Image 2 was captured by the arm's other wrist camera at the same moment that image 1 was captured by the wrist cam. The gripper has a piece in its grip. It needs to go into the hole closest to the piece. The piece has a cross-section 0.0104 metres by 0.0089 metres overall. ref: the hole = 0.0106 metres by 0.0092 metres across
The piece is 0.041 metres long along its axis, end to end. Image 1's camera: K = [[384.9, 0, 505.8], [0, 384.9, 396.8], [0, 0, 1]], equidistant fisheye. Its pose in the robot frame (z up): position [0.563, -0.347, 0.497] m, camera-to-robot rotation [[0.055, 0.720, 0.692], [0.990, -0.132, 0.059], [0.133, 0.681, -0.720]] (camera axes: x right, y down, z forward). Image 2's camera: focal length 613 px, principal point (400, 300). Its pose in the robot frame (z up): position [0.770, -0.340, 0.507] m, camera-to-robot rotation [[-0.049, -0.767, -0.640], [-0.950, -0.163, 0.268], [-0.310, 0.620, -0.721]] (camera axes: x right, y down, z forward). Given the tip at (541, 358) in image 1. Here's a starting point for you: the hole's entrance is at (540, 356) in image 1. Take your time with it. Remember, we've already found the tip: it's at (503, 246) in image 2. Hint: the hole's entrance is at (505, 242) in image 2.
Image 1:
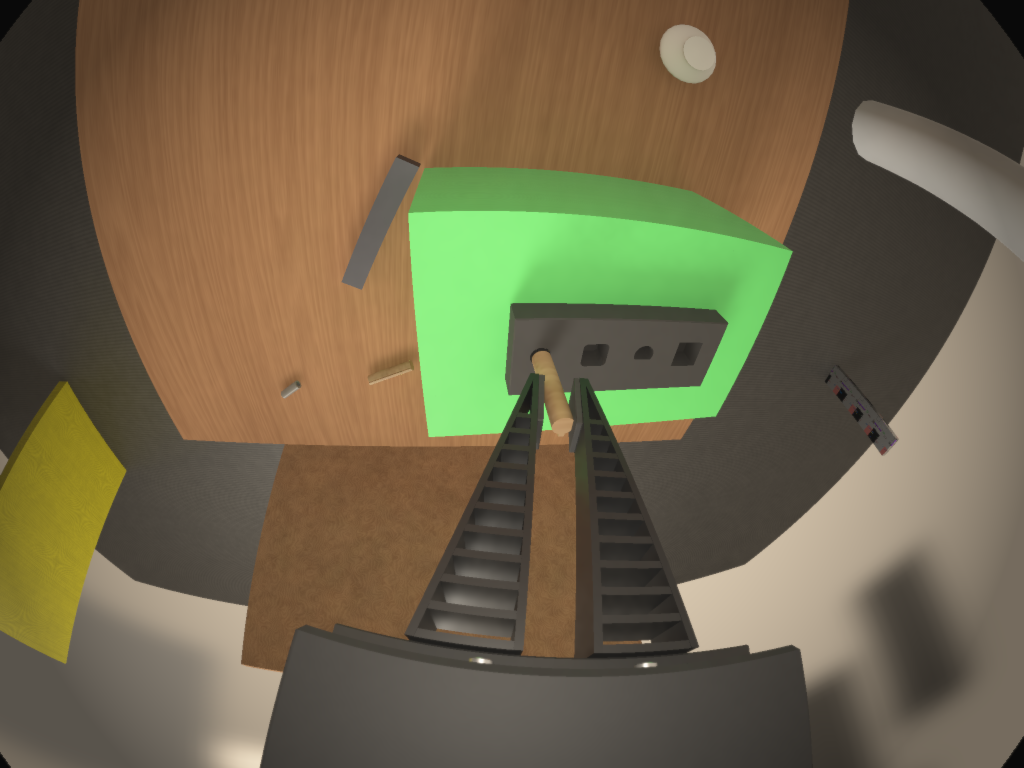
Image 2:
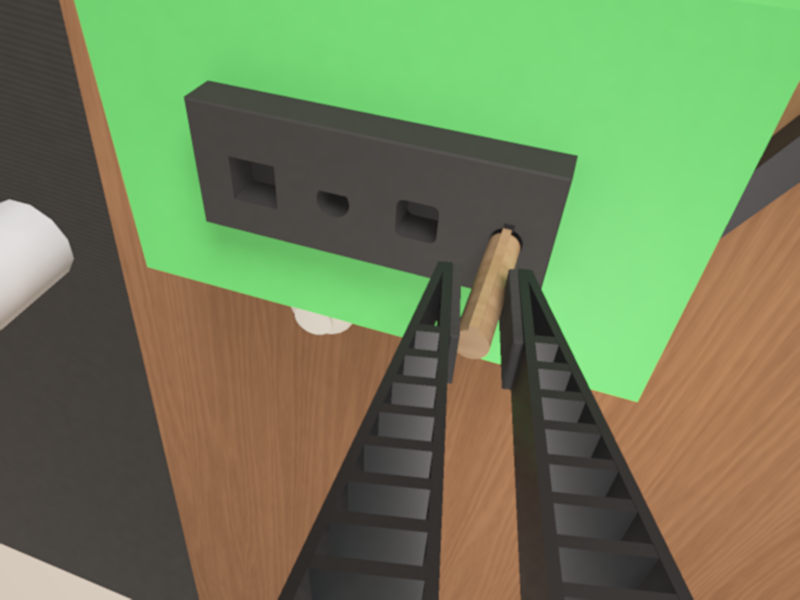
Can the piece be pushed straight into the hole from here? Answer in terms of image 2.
Yes. It's lined up and straight, so slide it straight in.
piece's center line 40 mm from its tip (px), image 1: (562, 424)
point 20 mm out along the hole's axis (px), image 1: (550, 385)
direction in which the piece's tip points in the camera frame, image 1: [-0.13, -0.68, 0.72]
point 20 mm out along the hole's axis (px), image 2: (490, 285)
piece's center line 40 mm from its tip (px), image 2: (471, 342)
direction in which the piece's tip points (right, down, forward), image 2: [0.31, -0.62, 0.72]
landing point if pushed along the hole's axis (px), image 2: (505, 243)
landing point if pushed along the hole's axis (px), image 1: (540, 356)
